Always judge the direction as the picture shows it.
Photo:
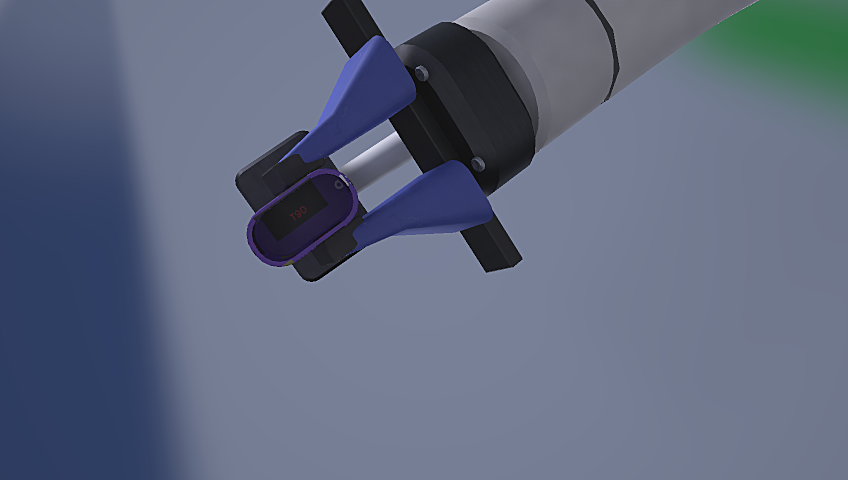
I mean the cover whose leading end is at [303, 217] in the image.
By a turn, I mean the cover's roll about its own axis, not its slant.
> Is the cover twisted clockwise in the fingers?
no
